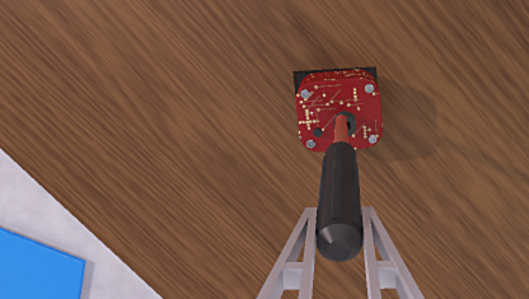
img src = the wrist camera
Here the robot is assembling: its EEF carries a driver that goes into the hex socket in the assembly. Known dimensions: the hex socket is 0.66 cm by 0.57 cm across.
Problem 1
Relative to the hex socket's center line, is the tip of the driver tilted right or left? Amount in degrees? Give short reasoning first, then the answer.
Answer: Tip at (341, 119)
50 mm back along its center line: (340, 168)
If it were straight, that would be at (341, 162)
The difference has a component of 1.4 px left
At about 2.7 px/mm, that's 1.4 / 2.7 = 0.5 mm
Its rear end leans asin(0.5 / 50) = 1° that way, so its tip points right
=> right, 1°
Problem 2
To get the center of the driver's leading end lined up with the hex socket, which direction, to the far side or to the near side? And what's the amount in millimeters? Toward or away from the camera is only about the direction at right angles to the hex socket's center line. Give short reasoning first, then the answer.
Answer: Tip at (341, 119), hex socket at (344, 126)
Gap along the axis ≈ 1.4 mm
Pushed straight in, it lands at (341, 118)
Its miss has a component of 8.1 px to the near side
Scale that way ≈ 1.93 px/mm
Offset = 8.1 / 1.93 = 4.2 mm
=> far side, 4.2 mm
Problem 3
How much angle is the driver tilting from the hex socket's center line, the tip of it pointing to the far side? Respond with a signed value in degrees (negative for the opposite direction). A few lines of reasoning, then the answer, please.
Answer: If it were straight, the driver would be seen about 18° from end-on
It's seen about 21° from end-on
Its rear end leans 21 - 18 = 3° to the far side, so its tip points to the near side
=> -3
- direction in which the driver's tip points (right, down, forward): [0.01, -0.32, 0.95]
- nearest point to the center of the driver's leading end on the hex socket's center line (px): (344, 127)
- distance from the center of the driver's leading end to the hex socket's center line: 4.5 mm
